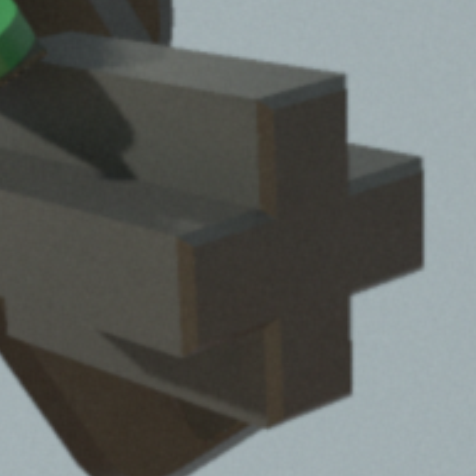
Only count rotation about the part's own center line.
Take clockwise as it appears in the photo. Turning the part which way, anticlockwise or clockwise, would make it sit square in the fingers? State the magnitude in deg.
27° anticlockwise
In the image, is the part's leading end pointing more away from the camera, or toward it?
Toward
